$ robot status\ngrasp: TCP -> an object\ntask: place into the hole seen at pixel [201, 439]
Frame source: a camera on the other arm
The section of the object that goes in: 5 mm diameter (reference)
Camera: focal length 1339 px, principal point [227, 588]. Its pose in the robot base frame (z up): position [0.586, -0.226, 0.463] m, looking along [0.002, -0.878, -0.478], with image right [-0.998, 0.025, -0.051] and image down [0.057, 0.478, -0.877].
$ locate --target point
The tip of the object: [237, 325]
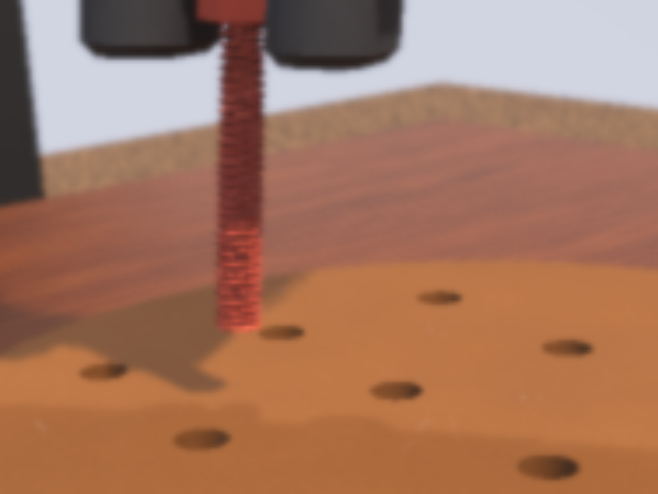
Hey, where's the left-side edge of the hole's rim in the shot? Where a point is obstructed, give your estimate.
[173, 440]
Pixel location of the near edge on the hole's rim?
[202, 450]
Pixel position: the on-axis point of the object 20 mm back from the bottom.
[241, 125]
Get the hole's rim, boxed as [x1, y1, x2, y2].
[173, 428, 230, 450]
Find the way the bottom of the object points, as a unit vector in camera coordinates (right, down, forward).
[-0.01, 0.90, 0.44]
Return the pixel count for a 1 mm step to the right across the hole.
9.9
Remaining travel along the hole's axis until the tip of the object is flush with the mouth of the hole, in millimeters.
8.1 mm
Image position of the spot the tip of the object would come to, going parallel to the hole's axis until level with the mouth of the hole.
[241, 399]
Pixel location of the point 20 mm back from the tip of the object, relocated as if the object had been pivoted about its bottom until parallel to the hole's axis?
[228, 126]
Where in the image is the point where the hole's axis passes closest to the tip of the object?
[196, 361]
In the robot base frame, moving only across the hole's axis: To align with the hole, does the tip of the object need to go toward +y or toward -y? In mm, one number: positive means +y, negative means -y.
10.6
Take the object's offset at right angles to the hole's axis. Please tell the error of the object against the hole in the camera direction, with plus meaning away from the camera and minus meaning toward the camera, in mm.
+10.6 mm
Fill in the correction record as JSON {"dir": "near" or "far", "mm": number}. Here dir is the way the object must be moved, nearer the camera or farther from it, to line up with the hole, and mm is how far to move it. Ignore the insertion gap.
{"dir": "near", "mm": 10.6}
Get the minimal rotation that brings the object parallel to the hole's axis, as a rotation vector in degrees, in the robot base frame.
[-2, 4, 0]
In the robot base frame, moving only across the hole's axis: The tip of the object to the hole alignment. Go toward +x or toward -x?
+x
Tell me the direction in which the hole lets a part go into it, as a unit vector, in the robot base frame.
[0.00, 0.00, -1.00]
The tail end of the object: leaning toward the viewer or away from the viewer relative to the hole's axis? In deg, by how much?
2 deg away
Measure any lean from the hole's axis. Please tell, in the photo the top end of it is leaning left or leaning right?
right
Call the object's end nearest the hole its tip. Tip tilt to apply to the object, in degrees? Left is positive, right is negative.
-4°
